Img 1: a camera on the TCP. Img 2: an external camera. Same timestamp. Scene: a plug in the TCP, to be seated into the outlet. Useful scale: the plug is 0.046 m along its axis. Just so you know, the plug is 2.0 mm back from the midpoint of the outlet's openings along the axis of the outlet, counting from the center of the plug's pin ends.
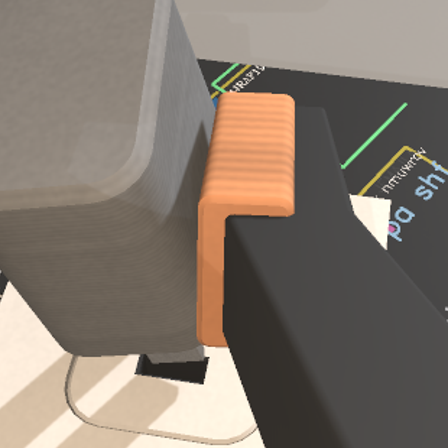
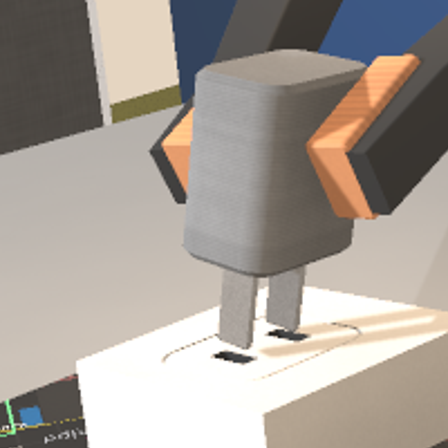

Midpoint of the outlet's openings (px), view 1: (183, 318)
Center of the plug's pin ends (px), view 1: (183, 307)
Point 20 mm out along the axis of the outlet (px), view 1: (173, 224)
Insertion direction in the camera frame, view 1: [-0.01, 0.71, 0.70]
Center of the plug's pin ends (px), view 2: (258, 335)
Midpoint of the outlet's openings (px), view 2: (261, 346)
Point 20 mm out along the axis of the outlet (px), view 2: (248, 234)
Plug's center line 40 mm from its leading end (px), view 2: (281, 105)
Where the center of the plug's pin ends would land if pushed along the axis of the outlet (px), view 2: (259, 346)
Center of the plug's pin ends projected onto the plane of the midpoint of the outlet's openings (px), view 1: (184, 316)
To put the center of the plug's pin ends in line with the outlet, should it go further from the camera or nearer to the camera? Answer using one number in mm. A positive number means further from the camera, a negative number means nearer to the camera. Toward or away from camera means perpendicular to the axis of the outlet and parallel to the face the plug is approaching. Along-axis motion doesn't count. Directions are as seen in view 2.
0
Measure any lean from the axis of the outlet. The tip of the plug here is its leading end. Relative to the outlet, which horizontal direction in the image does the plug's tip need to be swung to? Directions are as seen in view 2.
Right
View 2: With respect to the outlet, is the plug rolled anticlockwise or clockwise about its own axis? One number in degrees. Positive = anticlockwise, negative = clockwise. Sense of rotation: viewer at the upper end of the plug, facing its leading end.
7
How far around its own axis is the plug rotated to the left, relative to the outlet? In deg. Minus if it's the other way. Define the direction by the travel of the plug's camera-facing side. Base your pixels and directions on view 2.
-7
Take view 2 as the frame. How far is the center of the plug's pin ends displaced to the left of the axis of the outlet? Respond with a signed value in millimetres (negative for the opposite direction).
0
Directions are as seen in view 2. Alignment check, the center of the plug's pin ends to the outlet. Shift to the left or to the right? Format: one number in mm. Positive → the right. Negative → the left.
0
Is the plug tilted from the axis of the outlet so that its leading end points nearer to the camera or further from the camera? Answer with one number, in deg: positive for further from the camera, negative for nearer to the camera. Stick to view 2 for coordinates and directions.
4
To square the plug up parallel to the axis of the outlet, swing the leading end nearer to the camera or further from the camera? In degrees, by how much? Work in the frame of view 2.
Nearer, 4°
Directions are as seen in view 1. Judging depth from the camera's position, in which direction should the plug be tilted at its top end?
Away from the camera's position
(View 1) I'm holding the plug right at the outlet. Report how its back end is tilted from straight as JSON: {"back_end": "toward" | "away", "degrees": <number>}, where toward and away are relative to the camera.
{"back_end": "toward", "degrees": 2}
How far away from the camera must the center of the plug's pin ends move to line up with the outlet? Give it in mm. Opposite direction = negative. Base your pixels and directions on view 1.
0
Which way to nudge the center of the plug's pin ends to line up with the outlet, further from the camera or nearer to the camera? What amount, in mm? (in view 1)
0 mm
